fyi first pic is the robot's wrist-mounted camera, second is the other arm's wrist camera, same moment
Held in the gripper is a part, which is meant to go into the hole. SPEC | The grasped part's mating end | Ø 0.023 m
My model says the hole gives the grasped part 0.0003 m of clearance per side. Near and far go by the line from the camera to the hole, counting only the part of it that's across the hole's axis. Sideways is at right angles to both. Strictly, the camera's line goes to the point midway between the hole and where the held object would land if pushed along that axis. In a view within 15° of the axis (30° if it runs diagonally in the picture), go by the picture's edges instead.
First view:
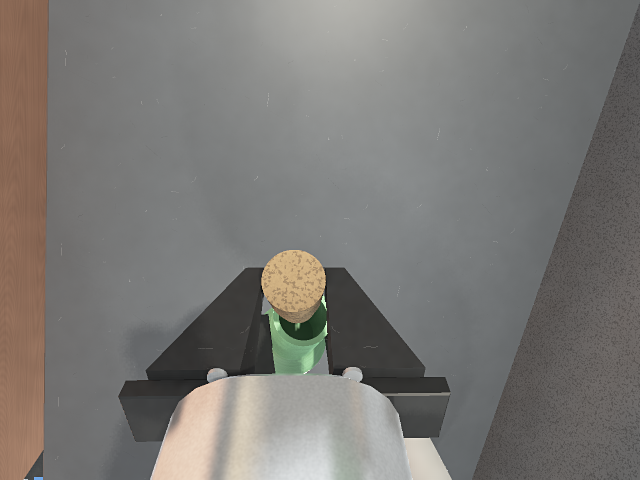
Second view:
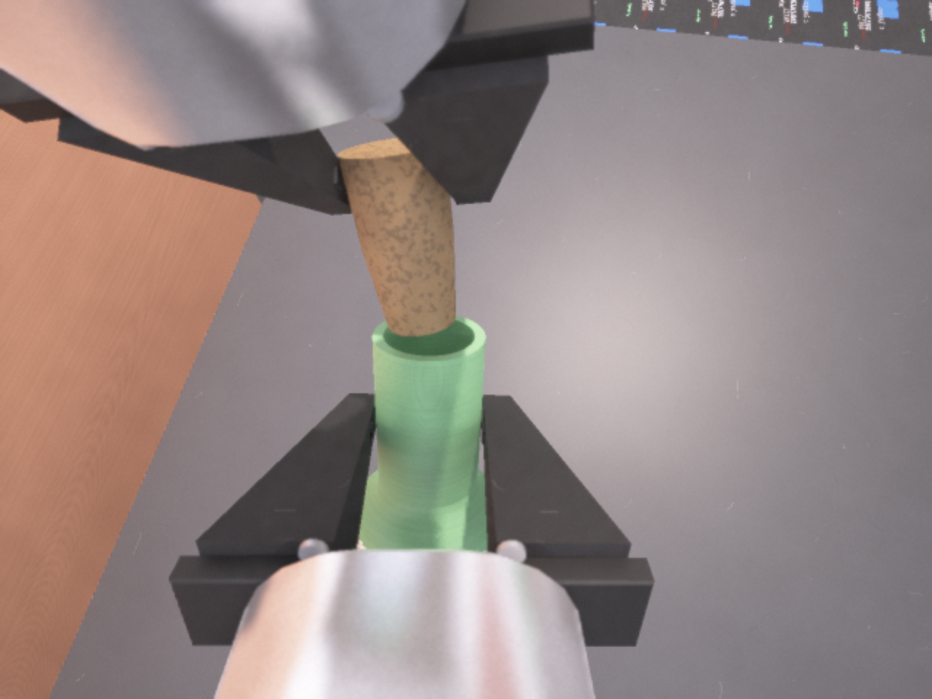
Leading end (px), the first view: (297,304)
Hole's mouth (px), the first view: (303,315)
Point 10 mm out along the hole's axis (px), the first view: (306,310)
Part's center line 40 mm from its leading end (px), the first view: (294,282)
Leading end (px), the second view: (422,320)
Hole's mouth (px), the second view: (429,334)
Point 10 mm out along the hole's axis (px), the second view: (429,298)
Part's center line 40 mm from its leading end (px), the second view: (394,165)
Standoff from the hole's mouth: 2 mm
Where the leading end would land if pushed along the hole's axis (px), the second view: (422,325)
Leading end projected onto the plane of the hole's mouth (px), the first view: (297,305)
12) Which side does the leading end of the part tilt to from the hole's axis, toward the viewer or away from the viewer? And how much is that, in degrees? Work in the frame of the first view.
Away, 6.5 deg
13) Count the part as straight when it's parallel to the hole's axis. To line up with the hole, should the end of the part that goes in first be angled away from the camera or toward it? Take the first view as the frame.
toward
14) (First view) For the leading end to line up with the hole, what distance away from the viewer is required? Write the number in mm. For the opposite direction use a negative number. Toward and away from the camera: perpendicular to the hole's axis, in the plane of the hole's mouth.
-3
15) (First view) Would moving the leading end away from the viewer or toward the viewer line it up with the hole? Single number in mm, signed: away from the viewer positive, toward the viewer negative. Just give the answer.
-3
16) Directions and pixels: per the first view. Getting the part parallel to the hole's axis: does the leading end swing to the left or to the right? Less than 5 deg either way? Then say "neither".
Left
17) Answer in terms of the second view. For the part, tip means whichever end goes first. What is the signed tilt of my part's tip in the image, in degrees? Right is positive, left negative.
9.1°
